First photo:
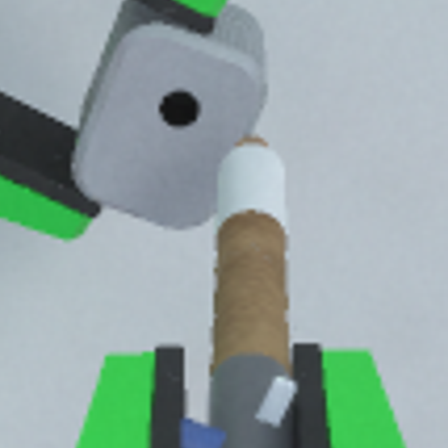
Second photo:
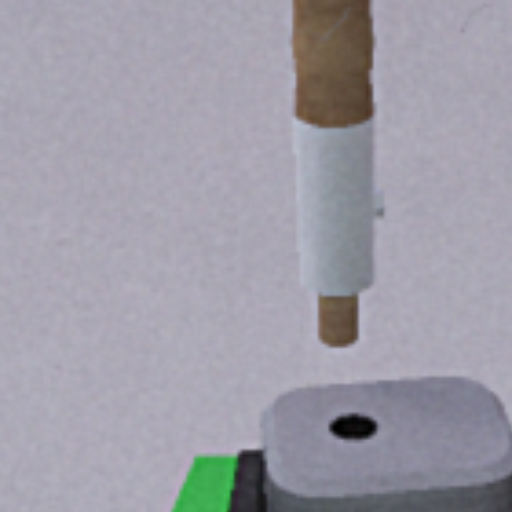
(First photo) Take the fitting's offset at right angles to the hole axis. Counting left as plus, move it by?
8 mm
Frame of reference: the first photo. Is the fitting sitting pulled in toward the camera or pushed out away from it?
Pushed out away from the camera, 3 mm.
